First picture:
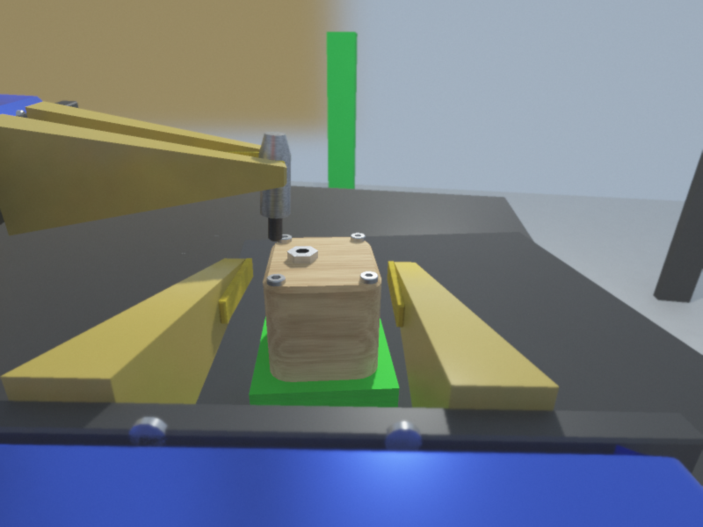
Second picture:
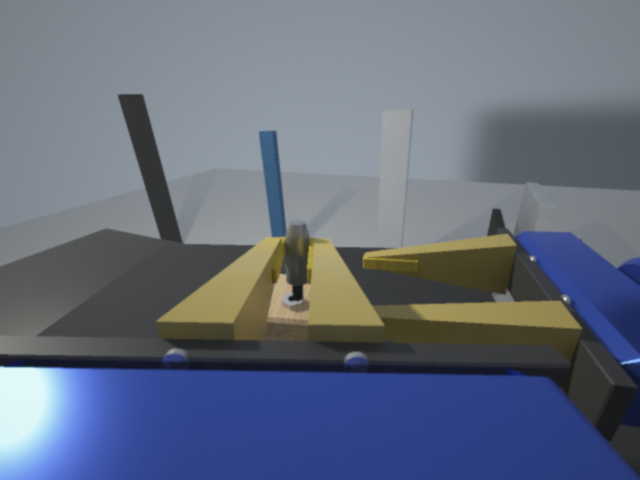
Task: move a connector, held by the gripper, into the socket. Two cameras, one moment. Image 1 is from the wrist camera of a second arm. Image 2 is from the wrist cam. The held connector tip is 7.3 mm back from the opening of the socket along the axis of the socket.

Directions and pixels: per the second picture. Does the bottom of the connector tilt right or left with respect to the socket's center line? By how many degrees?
left, 4.3°
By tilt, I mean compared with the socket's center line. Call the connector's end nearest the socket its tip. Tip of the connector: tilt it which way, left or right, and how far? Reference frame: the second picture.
4.3° to the right
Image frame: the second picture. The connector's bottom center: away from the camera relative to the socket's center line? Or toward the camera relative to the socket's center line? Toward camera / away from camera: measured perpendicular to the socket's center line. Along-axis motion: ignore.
toward
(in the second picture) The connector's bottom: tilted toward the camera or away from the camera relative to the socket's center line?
toward
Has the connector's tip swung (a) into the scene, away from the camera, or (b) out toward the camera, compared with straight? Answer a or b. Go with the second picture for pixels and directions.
b
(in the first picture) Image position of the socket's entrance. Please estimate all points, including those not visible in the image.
(302, 251)
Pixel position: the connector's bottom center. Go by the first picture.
(275, 239)
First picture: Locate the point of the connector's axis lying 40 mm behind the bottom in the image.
(275, 134)
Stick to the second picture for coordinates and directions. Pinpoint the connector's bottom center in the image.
(297, 299)
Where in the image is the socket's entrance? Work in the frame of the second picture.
(293, 298)
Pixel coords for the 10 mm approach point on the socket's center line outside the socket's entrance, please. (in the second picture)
(291, 282)
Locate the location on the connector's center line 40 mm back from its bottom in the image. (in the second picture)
(297, 223)
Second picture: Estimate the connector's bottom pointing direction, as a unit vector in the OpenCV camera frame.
[-0.02, 0.93, 0.37]
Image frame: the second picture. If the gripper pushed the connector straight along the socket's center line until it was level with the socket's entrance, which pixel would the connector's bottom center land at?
(298, 311)
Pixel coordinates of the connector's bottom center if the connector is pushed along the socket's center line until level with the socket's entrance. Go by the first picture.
(276, 257)
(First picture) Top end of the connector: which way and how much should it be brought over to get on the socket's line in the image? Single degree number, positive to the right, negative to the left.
-3.4°
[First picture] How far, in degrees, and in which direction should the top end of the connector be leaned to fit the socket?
3.4° to the left
